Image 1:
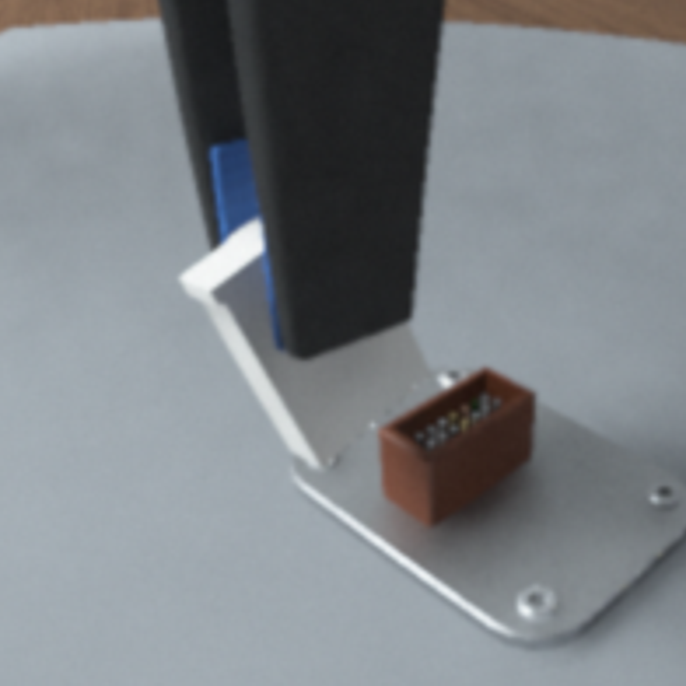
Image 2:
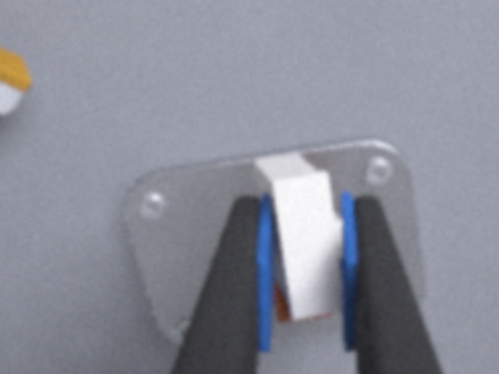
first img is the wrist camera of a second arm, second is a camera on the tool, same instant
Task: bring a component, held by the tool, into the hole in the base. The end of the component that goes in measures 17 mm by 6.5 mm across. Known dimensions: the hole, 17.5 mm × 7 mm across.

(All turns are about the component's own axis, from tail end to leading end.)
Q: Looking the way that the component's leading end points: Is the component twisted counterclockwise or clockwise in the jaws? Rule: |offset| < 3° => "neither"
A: counterclockwise
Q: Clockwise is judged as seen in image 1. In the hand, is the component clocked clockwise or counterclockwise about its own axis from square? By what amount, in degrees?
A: counterclockwise, 8°
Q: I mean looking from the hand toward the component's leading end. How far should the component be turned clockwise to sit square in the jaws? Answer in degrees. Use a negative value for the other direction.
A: 8
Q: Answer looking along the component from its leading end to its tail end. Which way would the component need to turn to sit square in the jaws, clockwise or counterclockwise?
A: counterclockwise
